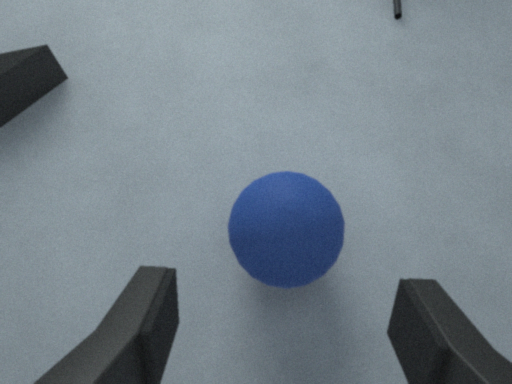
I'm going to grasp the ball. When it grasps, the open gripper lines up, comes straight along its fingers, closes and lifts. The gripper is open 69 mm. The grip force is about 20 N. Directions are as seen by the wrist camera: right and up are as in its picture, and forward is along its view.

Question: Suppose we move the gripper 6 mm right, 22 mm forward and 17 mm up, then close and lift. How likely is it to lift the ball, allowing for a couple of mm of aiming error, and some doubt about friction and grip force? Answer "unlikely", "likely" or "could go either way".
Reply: likely

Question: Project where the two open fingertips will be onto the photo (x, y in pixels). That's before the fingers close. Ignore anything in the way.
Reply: (206, 233) and (384, 241)
